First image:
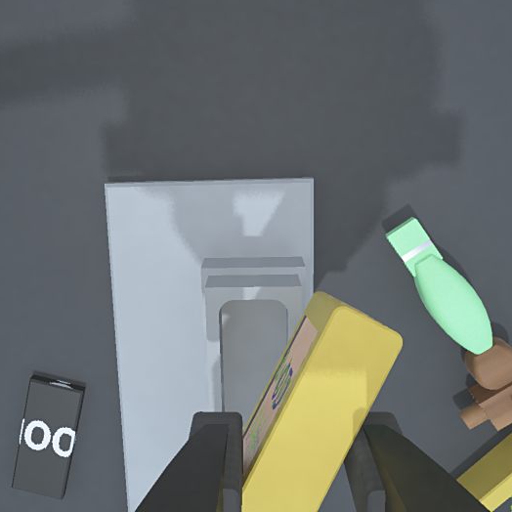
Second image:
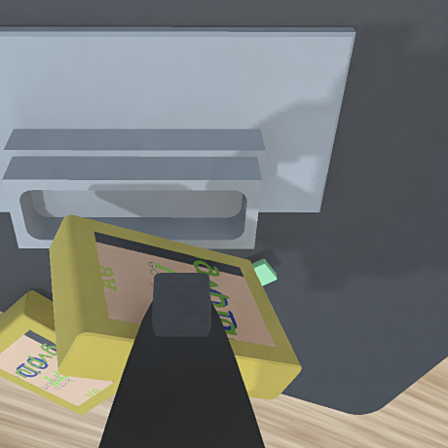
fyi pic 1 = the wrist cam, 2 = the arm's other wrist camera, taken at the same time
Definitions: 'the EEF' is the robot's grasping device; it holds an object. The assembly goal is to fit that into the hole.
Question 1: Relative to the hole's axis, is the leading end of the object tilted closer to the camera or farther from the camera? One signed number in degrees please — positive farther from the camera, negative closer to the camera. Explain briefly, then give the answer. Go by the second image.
Leading end at [156, 256]
10 mm back along its center line: [164, 282]
If it were straight, that would be at [155, 283]
The difference has a component of 0.7 px closer to the camera
At about 2.75 px/mm, that's 0.7 / 2.75 = 0.3 mm
Its rear end leans asin(0.3 / 10) = 2° that way, so its leading end points farther from the camera
=> 2

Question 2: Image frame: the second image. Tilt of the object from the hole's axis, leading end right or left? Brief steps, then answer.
Leading end at [156, 256]
10 mm back along its center line: [164, 282]
If it were straight, that would be at [155, 283]
The difference has a component of 8.9 px right
At about 3.91 px/mm, that's 8.9 / 3.91 = 2.3 mm
Its rear end leans asin(2.3 / 10) = 13° that way, so its leading end points left
=> Left

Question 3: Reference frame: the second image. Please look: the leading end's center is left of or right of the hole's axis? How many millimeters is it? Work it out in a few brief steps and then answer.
Leading end at [156, 256], hole at [134, 216]
Gap along the axis ≈ 7.5 mm
Pushed straight in, it lands at [157, 238]
Its miss has a component of 24.9 px right
Scale that way ≈ 3.64 px/mm
Offset = 24.9 / 3.64 = 6.8 mm
=> Right, 6.8 mm

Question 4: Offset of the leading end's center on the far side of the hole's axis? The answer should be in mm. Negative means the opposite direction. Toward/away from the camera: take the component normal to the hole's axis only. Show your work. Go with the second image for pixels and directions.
The second image: leading end at [156, 256], hole at [134, 216]
The first image: leading end at [287, 404], hole at [255, 411]
Let g be the gap along the axis, d the offset away from the second image's camera, and s the offset to the right in the second image
s ≈ 6.9 mm
In the second image it looks 10.2 mm out along the axis: 0.63 g + 0.77 d - 0.03 s = 10.2
In the first image it looks 7.8 mm across the axis (right is positive): 1.0 d + 0.08 s = 7.8
Solving: g = 7.7 mm, d = 7.2 mm
=> 7.2

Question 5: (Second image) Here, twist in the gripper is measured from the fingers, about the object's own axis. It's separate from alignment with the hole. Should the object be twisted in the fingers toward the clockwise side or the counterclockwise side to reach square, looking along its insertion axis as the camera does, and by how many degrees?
the counterclockwise side, 28 degrees

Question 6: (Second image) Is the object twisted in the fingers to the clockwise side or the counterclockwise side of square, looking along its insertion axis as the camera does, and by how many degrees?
the clockwise side, 28 degrees

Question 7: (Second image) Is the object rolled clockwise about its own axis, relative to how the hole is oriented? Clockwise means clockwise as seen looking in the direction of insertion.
Yes

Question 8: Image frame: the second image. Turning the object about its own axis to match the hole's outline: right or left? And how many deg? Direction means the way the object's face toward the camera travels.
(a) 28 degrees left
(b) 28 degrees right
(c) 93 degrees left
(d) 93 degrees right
a

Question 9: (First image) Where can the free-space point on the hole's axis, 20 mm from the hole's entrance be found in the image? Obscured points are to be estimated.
[255, 456]

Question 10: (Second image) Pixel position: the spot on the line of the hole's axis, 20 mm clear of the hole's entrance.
[128, 267]

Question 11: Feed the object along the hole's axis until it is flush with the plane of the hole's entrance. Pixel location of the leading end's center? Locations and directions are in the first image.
[285, 389]

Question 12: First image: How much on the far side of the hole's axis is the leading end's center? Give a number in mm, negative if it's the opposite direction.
-5.8
